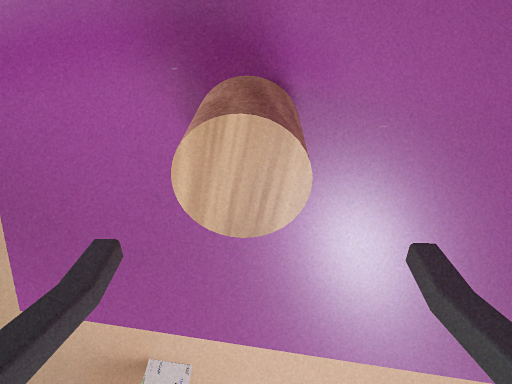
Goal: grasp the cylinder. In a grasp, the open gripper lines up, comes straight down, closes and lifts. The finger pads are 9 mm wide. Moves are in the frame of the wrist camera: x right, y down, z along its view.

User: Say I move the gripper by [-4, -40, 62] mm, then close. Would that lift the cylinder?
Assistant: Yes
